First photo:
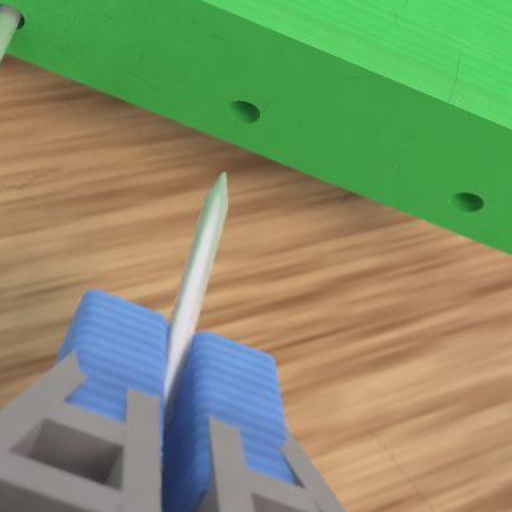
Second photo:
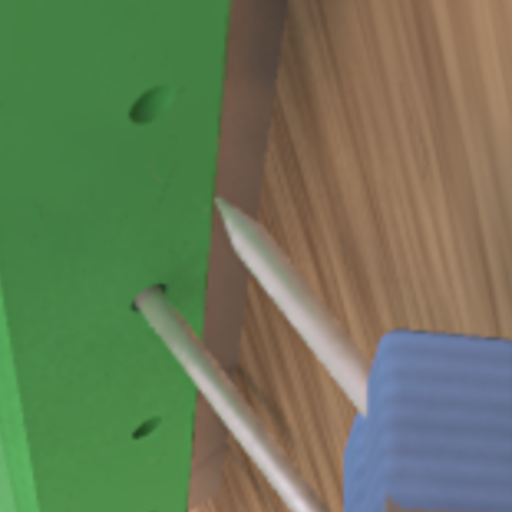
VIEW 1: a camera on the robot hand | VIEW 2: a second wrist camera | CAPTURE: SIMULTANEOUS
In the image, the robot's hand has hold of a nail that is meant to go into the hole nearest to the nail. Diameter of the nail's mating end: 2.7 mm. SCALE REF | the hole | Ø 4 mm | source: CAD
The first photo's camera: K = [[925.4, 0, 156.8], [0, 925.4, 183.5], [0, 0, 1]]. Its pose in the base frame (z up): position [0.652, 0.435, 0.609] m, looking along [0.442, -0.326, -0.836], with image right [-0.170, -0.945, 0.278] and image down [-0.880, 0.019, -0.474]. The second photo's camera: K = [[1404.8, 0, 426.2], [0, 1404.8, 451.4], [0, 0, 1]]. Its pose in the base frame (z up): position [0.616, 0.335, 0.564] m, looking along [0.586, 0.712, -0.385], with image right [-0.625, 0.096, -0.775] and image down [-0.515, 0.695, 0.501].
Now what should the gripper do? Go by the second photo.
It's lined up and straight, so push it straight in.
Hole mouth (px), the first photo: (243, 112)
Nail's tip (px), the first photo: (224, 173)
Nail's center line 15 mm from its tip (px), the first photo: (191, 290)
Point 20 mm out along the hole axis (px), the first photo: (204, 257)
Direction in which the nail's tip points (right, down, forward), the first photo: [0.26, -0.80, 0.54]
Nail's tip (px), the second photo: (218, 198)
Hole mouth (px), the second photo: (152, 104)
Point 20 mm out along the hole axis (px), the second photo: (307, 301)
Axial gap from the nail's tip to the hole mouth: 9 mm
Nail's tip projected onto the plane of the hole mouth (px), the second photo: (148, 109)
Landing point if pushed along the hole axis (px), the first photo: (241, 109)

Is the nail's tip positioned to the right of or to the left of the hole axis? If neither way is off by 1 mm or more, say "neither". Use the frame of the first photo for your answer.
neither
